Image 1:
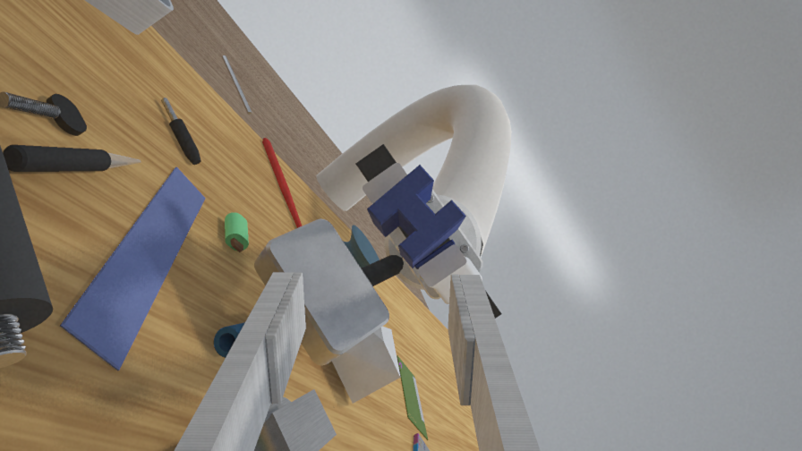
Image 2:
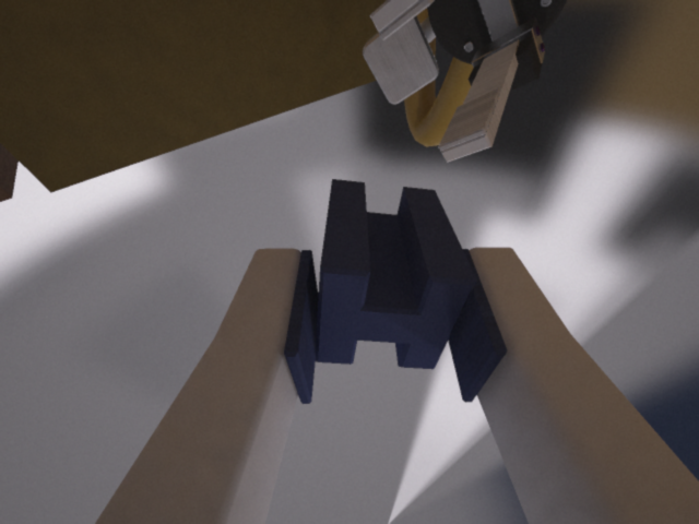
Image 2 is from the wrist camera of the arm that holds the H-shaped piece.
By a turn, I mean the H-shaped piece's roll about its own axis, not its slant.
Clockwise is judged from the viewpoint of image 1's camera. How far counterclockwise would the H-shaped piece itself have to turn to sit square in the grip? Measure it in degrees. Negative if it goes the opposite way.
-7
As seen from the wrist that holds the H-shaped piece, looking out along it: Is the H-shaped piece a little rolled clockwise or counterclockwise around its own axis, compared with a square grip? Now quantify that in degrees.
7° clockwise
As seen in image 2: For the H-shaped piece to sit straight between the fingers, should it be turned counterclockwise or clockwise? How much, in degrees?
7° counterclockwise
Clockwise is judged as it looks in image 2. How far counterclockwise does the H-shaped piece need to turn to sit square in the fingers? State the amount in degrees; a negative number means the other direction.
7
